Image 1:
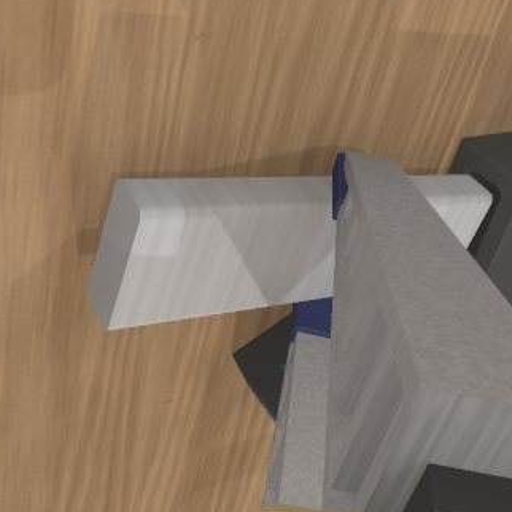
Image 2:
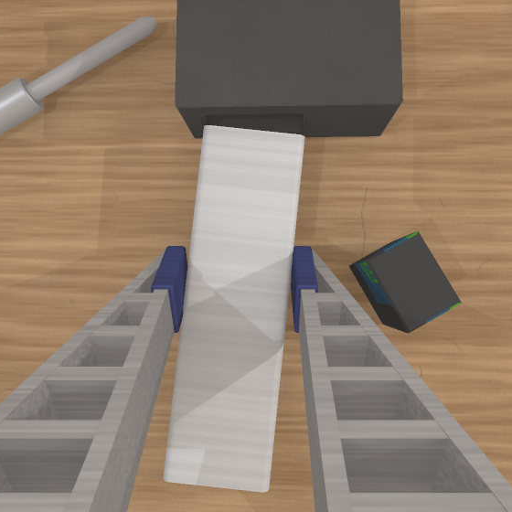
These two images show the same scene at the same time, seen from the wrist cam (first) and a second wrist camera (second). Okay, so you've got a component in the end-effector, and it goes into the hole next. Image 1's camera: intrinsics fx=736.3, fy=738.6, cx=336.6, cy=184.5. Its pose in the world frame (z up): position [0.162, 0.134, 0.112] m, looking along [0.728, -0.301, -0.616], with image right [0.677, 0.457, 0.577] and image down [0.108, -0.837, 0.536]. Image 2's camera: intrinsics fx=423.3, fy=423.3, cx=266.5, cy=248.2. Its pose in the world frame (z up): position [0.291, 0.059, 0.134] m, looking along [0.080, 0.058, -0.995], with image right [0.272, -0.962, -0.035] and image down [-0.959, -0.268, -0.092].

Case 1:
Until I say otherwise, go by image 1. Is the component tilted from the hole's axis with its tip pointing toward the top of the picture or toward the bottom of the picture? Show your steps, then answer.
Tip at (456, 227)
50 mm back along its center line: (313, 239)
If it were straight, that would be at (310, 262)
The difference has a component of 21.5 px toward the top of the picture
At about 4.36 px/mm, that's 21.5 / 4.36 = 4.9 mm
Its rear end leans asin(4.9 / 50) = 6° that way, so its tip points toward the bottom of the picture
Final answer: Down

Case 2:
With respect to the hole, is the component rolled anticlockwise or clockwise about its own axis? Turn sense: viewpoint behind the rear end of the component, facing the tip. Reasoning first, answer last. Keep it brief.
Across its tip, its midline runs from (434, 269) to (479, 184)
Matched to the hole, that would run from (435, 270) to (478, 182)
So it's rolled about 2° clockwise
Final answer: Clockwise

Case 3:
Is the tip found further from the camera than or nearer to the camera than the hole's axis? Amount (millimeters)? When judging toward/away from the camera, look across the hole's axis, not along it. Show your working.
Image 1: tip at (456, 227), hole at (466, 224)
Image 2: tip at (254, 136), hole at (254, 123)
Let g be the gap along the axis, d the offset away from image 1's camera, and s the offset downward in image 1
s ≈ 0.2 mm
In image 1 it looks 2.8 mm out along the axis: 0.68 g + 0.74 d = 2.8
In image 2 it looks 3.7 mm out along the axis: 0.93 g + 0.24 d - 0.28 s = 3.7
Solving: g = 4.0 mm, d = 0.1 mm
Final answer: Further, 0.1 mm

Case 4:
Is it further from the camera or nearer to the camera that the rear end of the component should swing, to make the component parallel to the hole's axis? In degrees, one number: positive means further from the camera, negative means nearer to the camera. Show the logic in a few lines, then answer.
Tip at (456, 227)
50 mm back along its center line: (313, 239)
If it were straight, that would be at (310, 262)
The difference has a component of 6.5 px nearer to the camera
At about 2.51 px/mm, that's 6.5 / 2.51 = 2.6 mm
Its rear end leans asin(2.6 / 50) = 3° that way, so its tip points further from the camera
Final answer: 3
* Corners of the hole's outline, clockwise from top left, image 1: (468, 166), (502, 192), (463, 280), (433, 253)
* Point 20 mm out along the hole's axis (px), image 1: (414, 236)
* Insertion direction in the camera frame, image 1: [0.78, -0.12, 0.62]
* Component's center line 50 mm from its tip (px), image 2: (236, 305)
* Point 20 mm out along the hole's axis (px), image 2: (253, 189)
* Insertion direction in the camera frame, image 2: [0.00, -1.00, 0.09]
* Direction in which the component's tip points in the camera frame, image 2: [0.11, -0.99, 0.05]
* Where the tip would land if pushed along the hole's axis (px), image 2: (254, 123)
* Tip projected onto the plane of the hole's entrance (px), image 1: (466, 225)

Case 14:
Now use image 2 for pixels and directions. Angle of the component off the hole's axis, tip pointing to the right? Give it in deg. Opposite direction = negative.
6

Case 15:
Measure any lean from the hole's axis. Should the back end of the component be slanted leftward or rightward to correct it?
It should be slanted rightward.
